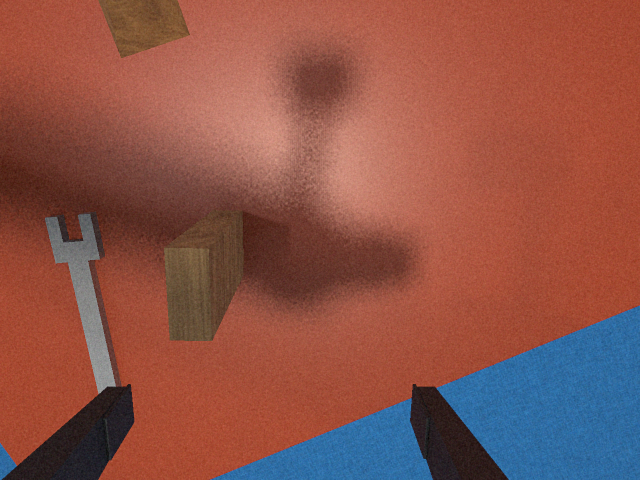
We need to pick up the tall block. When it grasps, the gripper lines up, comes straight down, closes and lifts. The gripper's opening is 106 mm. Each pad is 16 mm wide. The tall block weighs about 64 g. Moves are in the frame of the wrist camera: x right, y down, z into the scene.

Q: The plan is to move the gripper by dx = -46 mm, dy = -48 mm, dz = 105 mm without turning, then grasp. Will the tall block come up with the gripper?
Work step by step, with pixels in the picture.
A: Open fingertips: (131, 262) and (302, 263)
Their height above the table: 45 mm
Way in: clear.
The fingers overlap it by 62 mm from their tips.
Width at the pads: 20 mm
Once gripped, the pads press on it head-on.
Weight: about 64 g
Center of mass: (212, 264), 2 mm horizontally from the middle of where it's gripped
The pads can hold that.
Answer: Yes

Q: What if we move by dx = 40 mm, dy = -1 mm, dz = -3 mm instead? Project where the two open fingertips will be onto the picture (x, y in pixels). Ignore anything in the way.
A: (238, 403) and (519, 403)

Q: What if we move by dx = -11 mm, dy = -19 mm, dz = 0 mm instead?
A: (103, 353) and (381, 353)

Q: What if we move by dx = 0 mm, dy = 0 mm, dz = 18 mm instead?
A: (151, 386) and (402, 386)

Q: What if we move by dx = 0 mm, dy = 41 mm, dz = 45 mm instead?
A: (173, 452) and (391, 451)
